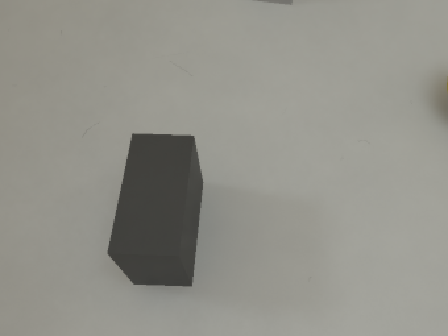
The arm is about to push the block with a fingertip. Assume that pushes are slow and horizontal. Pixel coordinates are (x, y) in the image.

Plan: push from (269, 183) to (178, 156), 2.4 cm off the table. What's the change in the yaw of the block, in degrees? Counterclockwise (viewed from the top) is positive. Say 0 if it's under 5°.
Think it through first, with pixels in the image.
In the image, it goes mostly left.
The center of mass is at (163, 212). Projected to the push's height, it's at (160, 206).
The push's line passes above the center of mass.
Pushing left, above the center of mass, turns it counterclockwise.
Answer: 33
